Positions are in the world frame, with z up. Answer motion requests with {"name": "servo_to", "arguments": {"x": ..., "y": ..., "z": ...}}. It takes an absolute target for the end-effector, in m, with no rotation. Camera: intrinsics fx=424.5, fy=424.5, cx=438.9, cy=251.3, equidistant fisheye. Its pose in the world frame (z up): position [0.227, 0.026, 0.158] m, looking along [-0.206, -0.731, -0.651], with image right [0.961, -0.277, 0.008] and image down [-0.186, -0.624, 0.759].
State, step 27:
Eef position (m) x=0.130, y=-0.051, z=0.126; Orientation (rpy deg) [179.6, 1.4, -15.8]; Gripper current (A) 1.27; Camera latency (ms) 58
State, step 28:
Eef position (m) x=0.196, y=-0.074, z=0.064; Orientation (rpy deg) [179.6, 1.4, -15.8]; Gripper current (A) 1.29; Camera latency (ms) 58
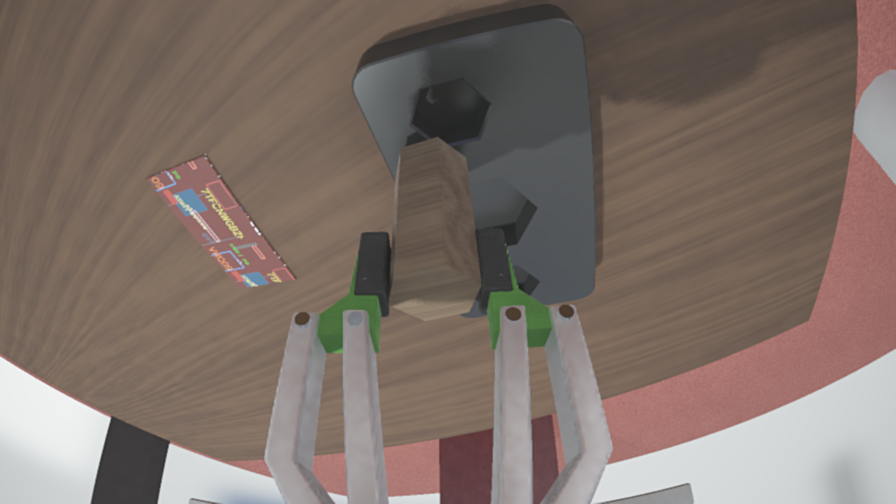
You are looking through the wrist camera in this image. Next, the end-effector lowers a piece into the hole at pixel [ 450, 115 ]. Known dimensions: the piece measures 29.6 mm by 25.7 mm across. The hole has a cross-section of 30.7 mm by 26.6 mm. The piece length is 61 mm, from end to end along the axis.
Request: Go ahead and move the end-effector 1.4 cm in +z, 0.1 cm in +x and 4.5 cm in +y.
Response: {"name": "servo_to", "arguments": {"x": 0.197, "y": -0.029, "z": 0.078}}
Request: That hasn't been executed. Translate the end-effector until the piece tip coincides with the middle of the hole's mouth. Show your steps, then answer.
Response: Now at x=0.196, y=-0.074, z=0.064
Move by x=0.013, y=0.018, z=-0.005
x: 0.196 + 0.013 = 0.209
y: -0.074 + 0.018 = -0.056
z: 0.064 - 0.005 = 0.059
Final answer: {"name": "servo_to", "arguments": {"x": 0.209, "y": -0.056, "z": 0.059}}
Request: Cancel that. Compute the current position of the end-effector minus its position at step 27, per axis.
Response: x=0.066, y=-0.023, z=-0.062
